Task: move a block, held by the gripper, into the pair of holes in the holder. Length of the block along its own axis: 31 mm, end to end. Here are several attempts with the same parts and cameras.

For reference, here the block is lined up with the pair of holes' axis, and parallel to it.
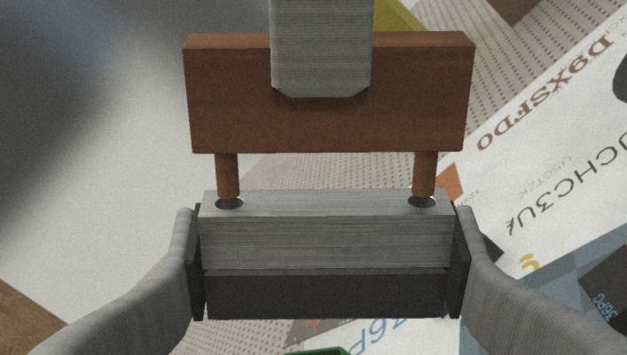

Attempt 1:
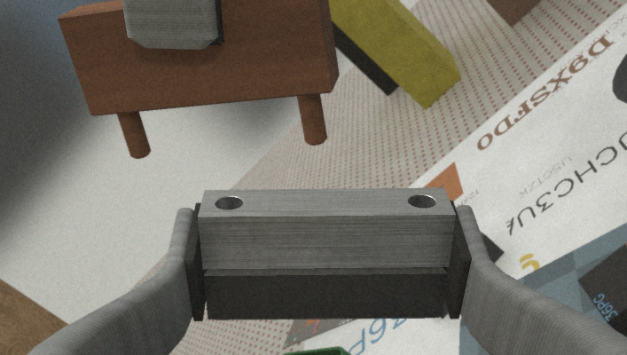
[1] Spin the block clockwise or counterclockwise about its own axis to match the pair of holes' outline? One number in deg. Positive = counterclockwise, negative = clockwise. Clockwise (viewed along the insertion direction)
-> 12

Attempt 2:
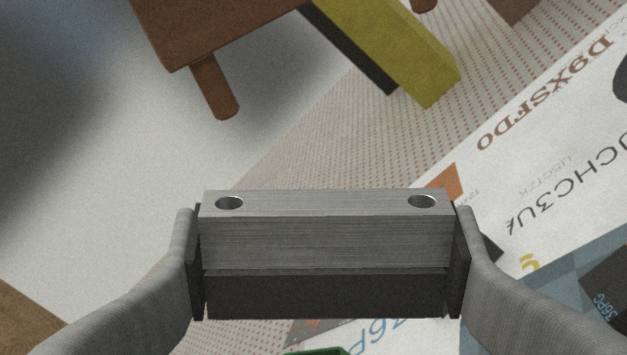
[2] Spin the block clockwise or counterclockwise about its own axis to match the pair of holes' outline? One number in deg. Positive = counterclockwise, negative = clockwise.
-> -20

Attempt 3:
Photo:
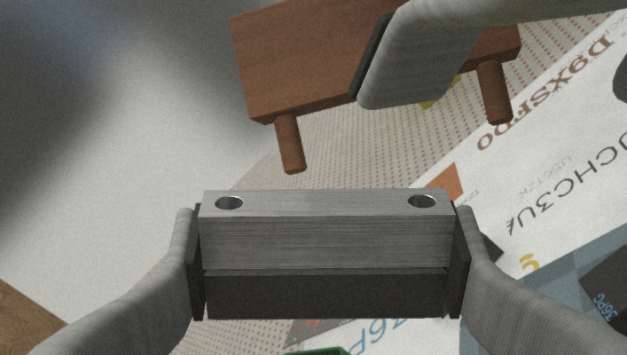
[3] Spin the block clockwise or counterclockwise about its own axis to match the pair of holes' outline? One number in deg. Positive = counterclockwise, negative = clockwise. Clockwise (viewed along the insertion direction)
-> 10

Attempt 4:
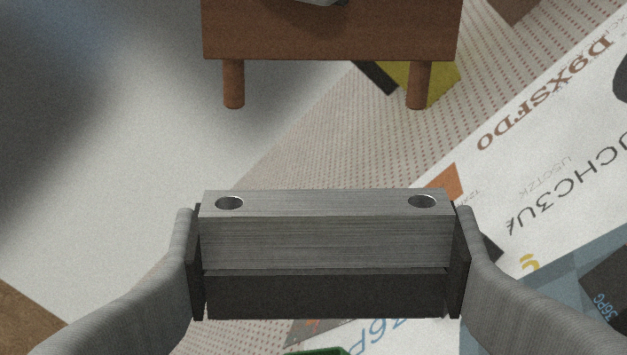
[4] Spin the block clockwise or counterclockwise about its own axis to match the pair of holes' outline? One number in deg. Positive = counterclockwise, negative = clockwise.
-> -3

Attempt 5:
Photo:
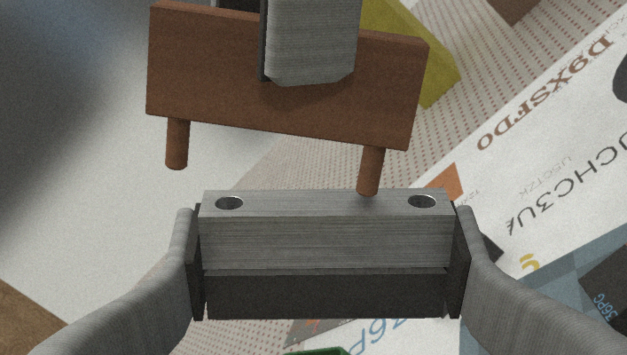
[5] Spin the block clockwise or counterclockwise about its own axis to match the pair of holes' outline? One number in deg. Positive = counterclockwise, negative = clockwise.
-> 2

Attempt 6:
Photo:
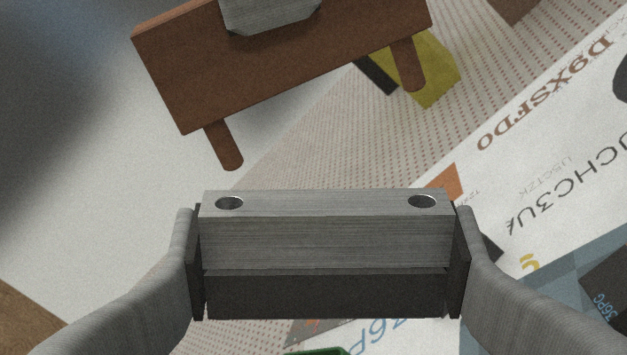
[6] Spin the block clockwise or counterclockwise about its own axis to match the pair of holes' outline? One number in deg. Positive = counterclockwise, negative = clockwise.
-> -8
